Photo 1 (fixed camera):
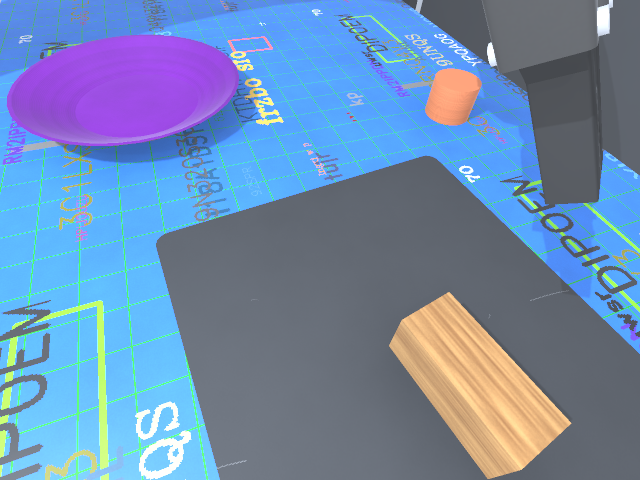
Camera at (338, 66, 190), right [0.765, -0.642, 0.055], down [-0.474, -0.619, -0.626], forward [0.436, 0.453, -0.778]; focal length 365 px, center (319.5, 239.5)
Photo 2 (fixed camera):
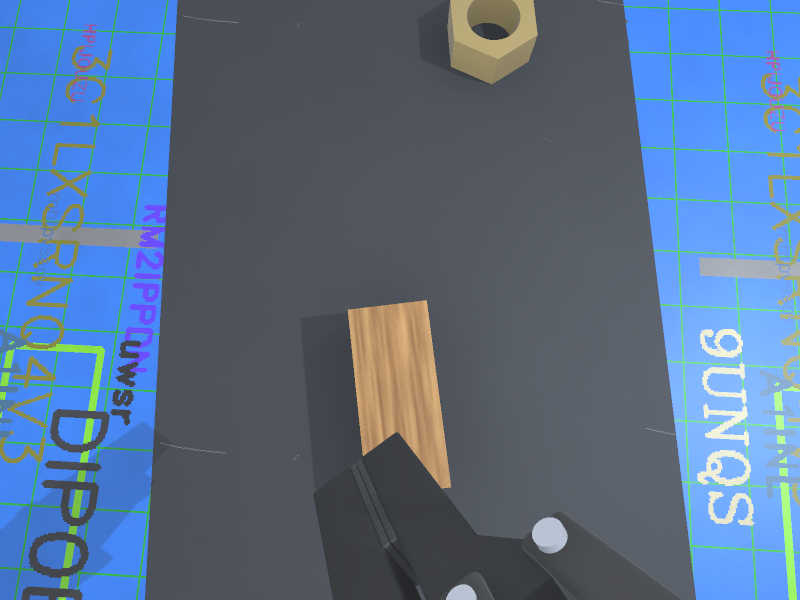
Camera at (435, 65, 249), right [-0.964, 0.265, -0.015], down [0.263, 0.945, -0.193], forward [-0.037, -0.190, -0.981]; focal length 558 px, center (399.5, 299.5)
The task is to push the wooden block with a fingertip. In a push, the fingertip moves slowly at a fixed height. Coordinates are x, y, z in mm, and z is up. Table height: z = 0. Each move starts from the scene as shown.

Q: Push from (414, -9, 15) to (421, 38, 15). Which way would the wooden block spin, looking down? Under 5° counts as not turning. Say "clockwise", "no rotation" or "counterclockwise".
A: clockwise

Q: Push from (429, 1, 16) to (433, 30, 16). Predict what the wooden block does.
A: It slides along with almost no turn.

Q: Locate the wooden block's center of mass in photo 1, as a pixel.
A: (467, 379)
